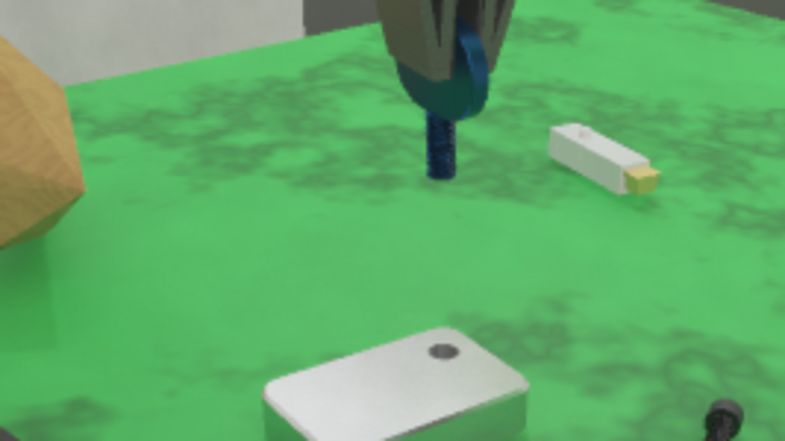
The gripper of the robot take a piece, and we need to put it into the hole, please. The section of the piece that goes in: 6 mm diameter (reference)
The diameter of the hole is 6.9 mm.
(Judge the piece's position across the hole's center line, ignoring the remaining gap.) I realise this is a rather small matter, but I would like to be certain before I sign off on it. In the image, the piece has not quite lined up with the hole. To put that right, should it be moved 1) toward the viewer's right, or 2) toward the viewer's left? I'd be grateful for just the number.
1

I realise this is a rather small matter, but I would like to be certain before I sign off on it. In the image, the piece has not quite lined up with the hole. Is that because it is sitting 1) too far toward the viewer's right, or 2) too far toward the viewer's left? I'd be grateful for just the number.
2
